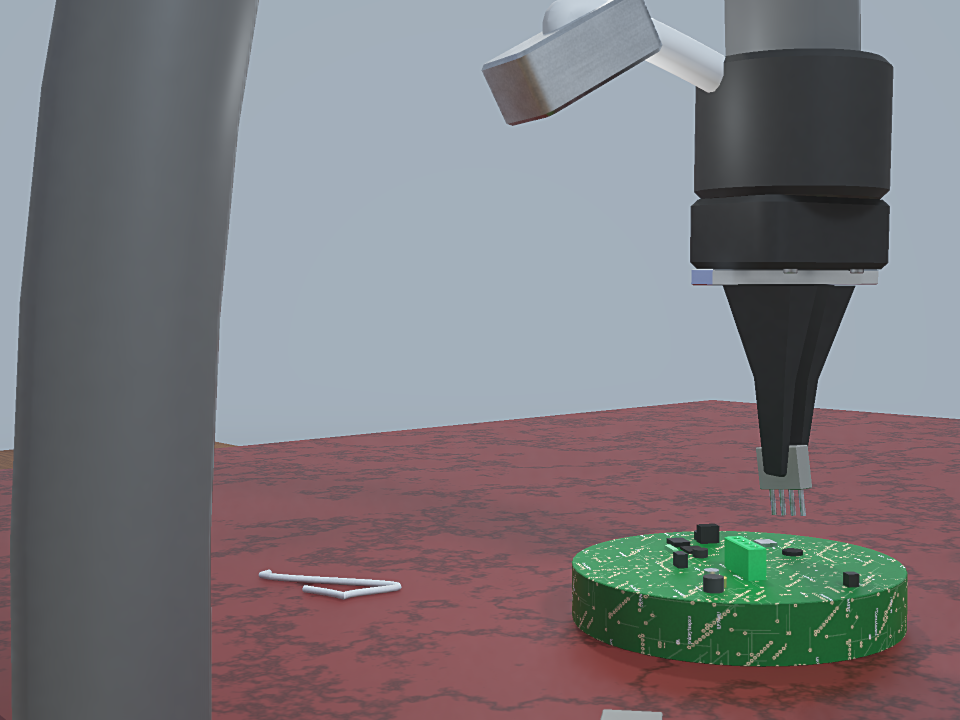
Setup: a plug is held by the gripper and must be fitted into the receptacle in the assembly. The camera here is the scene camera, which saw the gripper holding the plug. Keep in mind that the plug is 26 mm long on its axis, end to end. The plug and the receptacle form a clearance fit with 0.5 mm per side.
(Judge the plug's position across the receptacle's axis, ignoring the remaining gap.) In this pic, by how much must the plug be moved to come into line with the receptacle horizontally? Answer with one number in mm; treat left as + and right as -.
+15.6 mm

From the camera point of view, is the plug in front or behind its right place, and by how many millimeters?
Behind, 40.3 mm

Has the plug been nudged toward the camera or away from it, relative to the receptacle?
Away from it

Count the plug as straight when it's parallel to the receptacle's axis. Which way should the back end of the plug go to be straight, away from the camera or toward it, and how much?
Toward the camera, 4 degrees.

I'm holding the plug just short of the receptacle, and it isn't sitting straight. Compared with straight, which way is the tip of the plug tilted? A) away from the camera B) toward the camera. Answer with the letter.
B

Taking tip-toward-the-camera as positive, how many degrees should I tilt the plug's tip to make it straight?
-4 degrees

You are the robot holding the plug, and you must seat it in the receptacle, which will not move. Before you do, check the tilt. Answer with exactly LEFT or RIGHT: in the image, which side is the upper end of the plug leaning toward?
LEFT

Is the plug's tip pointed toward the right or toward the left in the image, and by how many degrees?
Toward the right, 6°

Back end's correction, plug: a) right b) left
a
